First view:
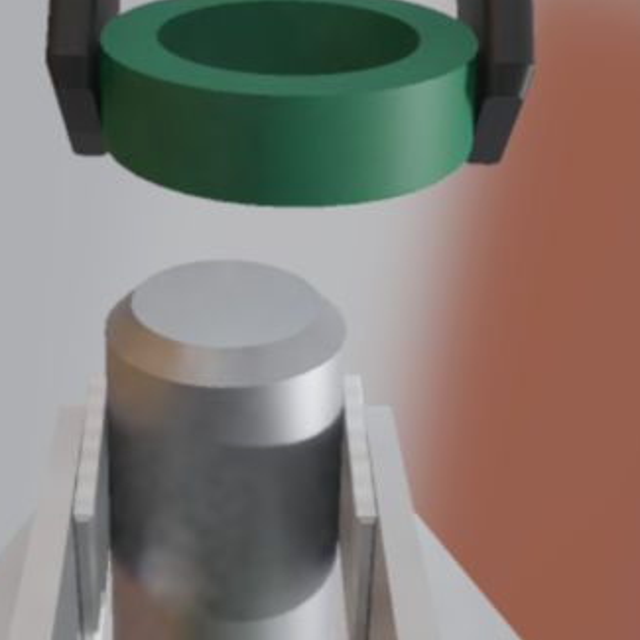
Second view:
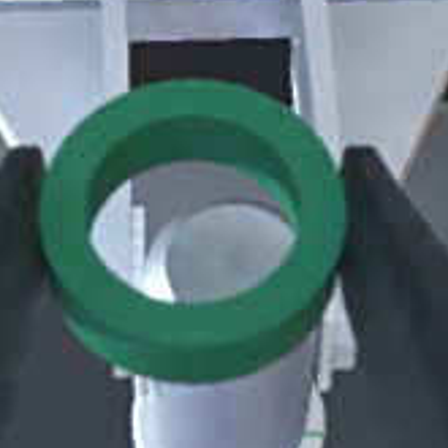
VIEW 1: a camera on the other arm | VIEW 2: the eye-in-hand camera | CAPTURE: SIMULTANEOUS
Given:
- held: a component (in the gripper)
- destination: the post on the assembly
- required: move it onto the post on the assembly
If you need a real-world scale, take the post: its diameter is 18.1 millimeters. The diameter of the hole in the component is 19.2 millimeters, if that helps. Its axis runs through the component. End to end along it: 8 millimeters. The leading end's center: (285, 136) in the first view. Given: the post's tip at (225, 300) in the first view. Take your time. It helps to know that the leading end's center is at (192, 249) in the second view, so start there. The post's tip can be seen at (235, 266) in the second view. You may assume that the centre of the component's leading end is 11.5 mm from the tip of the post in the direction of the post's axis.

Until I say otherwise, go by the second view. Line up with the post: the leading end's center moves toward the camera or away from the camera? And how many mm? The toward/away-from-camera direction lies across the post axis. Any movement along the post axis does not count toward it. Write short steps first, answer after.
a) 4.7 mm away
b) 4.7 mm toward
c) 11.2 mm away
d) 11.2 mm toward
The second view: leading end at (192, 249), post at (235, 266)
The first view: leading end at (285, 136), post at (225, 300)
Let g be the gap along the axis, d the offset away from the second view's camera, and s the offset to the right in the second view
s ≈ -4.1 mm
In the second view it looks 1.3 mm out along the axis: 0.48 g + 0.88 d + 0.02 s = 1.3
In the first view it looks 12.2 mm out along the axis: 0.89 g - 0.46 d + 0.03 s = 12.2
Solving: g = 11.4 mm, d = -4.7 mm
Answer: a
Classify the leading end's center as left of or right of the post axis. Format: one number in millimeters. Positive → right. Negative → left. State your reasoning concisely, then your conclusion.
Leading end at (192, 249), post at (235, 266)
Gap along the axis ≈ 11.5 mm
Pushed straight on, it lands at (192, 307)
Its miss has a component of 41.4 px left
Scale that way ≈ 10.17 px/mm
Offset = 41.4 / 10.17 = 4.1 mm
Answer: -4.1
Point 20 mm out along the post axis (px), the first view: (227, 43)
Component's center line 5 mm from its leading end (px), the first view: (287, 72)
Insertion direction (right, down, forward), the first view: [0.00, 0.94, 0.34]
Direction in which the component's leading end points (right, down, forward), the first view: [0.00, 0.94, 0.34]
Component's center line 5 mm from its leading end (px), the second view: (192, 221)
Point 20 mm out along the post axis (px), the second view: (239, 157)
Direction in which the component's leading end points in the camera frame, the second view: [0.00, 0.61, 0.79]
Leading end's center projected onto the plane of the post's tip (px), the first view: (282, 275)
